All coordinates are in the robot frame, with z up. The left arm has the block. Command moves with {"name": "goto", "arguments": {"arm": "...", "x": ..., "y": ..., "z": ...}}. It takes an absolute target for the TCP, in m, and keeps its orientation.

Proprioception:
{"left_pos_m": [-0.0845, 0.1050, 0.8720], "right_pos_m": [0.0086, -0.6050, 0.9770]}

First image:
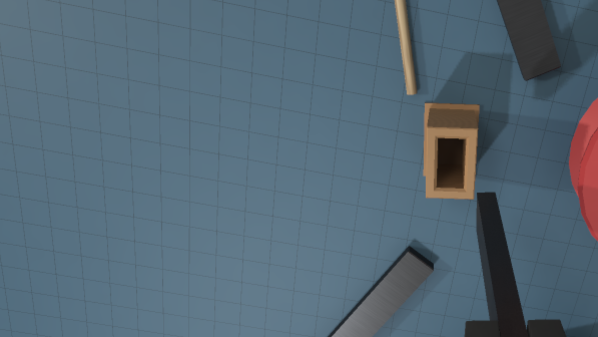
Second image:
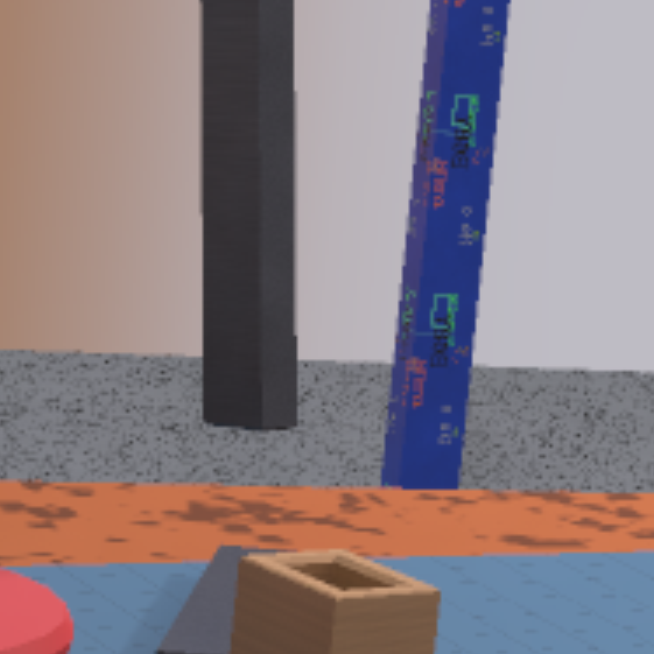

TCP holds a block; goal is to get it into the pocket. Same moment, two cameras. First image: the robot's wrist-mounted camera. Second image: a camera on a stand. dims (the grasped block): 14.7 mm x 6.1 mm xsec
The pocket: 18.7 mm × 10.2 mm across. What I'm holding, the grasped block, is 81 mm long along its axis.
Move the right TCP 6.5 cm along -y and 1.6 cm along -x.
{"name": "goto", "arguments": {"arm": "right", "x": -0.0074, "y": -0.6700, "z": 0.9770}}
